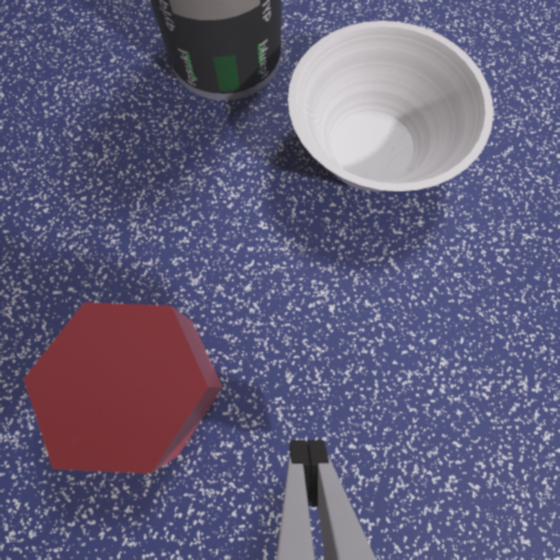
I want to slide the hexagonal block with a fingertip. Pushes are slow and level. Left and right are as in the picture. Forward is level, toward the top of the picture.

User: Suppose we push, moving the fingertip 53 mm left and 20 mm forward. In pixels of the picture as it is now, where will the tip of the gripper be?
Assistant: (169, 402)

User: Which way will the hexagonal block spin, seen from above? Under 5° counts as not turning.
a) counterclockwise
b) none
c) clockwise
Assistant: b
